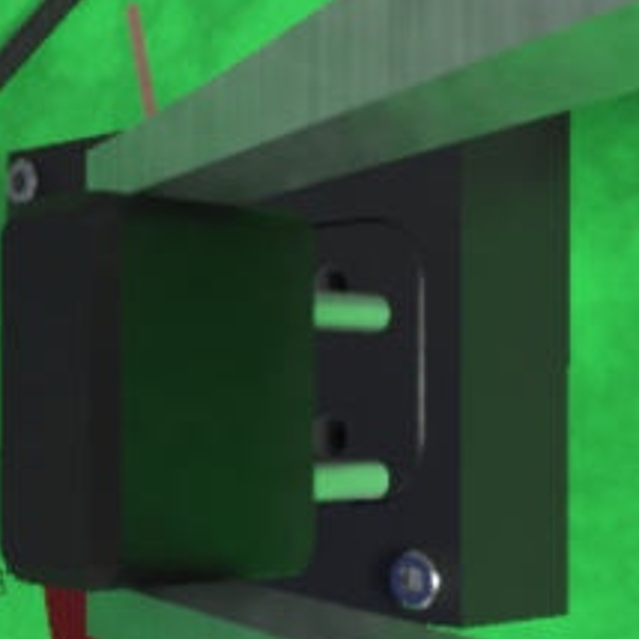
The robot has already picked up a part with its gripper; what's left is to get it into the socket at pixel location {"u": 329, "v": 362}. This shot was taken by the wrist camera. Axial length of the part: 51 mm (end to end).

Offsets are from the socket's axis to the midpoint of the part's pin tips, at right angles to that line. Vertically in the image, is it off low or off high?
Low
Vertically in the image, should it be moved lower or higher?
Higher
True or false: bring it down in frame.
False
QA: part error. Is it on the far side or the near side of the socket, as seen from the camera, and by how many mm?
Near side, 18 mm
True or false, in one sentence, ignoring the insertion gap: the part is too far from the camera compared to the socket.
False, it is not too far from the camera.
